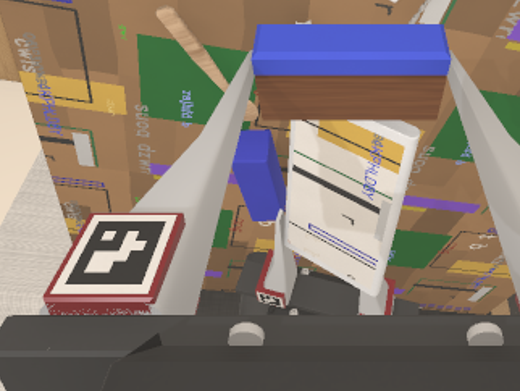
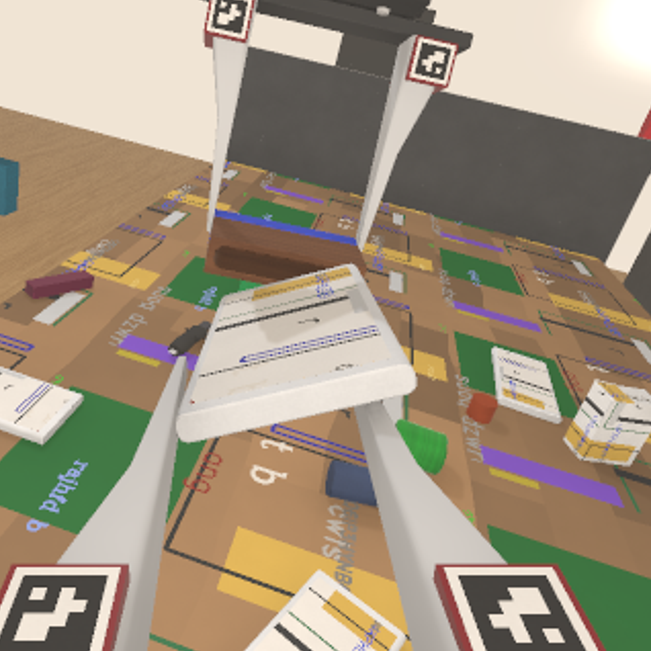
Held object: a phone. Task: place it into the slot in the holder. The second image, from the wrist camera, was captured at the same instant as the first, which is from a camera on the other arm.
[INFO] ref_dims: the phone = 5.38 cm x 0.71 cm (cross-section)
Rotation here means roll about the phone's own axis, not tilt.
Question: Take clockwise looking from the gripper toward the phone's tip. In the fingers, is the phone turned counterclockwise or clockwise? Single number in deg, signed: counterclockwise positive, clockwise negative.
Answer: 15
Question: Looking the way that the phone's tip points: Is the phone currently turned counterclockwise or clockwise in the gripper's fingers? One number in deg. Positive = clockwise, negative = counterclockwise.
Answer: -15
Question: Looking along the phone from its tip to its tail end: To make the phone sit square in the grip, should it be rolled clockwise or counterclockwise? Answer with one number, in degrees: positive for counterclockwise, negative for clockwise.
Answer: 15
